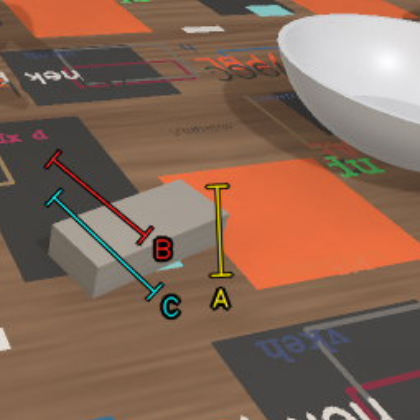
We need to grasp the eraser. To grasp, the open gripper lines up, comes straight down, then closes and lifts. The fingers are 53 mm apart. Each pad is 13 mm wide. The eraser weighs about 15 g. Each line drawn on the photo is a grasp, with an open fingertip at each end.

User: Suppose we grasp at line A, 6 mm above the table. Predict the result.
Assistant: It slips out as the fingers close.
